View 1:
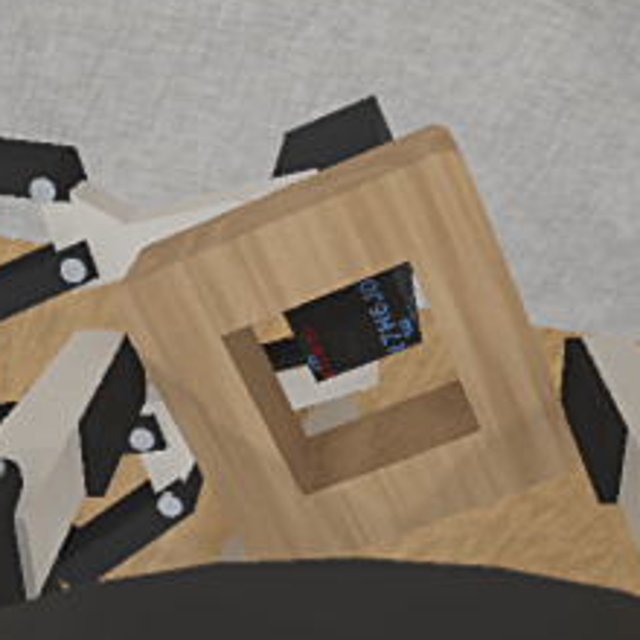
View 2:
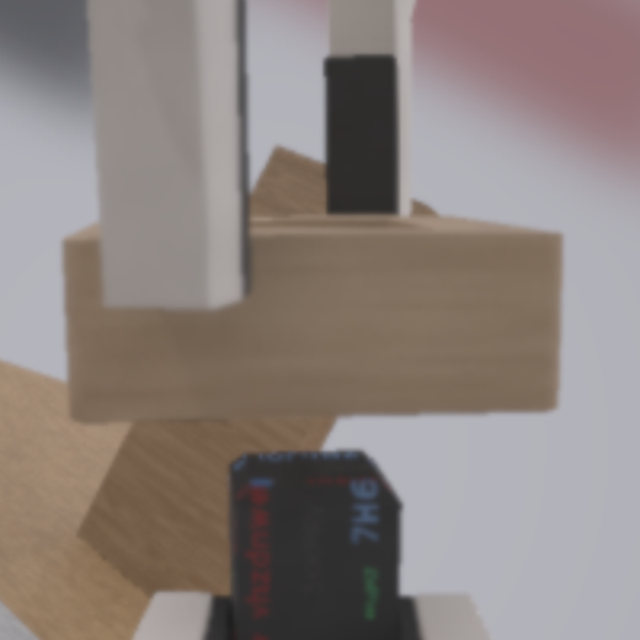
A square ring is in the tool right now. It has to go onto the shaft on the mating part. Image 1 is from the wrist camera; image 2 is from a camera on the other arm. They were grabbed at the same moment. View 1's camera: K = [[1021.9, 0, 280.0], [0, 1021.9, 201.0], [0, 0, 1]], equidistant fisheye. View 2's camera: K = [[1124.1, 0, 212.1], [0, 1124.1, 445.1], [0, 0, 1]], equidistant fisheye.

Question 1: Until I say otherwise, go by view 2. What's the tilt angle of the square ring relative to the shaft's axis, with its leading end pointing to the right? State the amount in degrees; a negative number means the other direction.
0.0
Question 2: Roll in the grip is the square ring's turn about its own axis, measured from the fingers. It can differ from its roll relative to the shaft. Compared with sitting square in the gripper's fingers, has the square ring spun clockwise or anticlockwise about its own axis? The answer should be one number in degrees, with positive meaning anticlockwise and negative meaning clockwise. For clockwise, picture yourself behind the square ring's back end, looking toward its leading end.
23.8
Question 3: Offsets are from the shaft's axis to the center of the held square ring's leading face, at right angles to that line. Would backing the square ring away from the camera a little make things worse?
Yes
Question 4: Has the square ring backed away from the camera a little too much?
Yes
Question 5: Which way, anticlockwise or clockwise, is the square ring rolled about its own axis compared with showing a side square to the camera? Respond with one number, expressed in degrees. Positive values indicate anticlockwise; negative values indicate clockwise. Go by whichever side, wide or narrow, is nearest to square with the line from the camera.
5.7
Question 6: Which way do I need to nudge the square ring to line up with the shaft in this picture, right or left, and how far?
Right, 1.5 mm
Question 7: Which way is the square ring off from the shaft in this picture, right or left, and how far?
Left, 1.5 mm
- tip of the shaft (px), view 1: (346, 319)
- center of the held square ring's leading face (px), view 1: (352, 334)
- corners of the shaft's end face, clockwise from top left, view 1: (285, 296), (371, 261), (407, 341), (322, 374)
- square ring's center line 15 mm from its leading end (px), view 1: (353, 377)
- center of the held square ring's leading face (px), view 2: (297, 374)
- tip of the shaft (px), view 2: (310, 466)
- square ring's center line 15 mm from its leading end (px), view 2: (295, 245)
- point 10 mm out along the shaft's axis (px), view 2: (310, 382)
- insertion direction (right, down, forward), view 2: [0.02, 0.97, 0.24]
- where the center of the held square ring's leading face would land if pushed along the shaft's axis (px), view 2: (297, 463)
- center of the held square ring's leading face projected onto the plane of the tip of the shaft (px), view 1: (352, 307)
